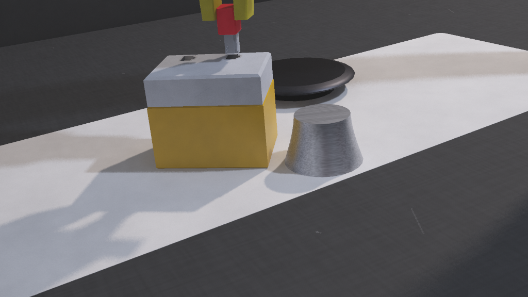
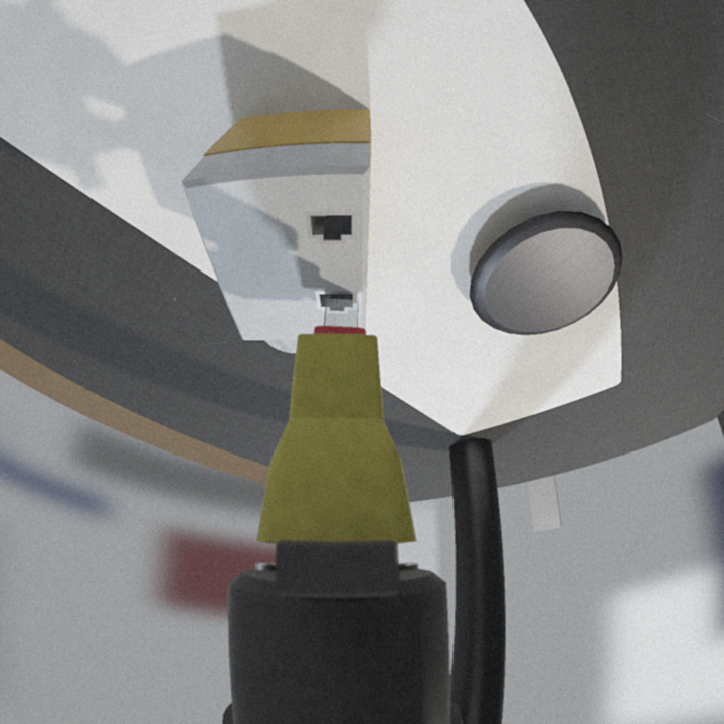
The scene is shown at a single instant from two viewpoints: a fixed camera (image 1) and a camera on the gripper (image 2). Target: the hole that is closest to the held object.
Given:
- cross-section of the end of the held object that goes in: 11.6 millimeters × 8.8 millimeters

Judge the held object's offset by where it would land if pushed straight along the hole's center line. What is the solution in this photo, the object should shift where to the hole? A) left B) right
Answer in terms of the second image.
A

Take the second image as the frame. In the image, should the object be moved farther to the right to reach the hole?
No

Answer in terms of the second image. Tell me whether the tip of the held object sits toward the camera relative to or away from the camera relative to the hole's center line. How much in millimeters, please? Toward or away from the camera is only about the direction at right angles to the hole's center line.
0.4 mm toward
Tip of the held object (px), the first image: (232, 52)
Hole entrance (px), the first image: (232, 56)
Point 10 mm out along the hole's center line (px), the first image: (230, 43)
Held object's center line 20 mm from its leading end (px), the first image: (229, 25)
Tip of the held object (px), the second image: (342, 304)
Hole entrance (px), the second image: (336, 300)
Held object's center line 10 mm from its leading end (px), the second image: (340, 326)
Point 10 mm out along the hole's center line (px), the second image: (334, 321)
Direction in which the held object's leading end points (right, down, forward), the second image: [0.01, -0.84, 0.54]
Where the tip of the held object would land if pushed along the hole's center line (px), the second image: (342, 300)
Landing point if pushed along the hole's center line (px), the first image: (232, 55)

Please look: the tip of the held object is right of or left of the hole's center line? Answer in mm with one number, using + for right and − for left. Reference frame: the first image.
0.3

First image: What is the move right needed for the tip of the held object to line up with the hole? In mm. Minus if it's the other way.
-0.3
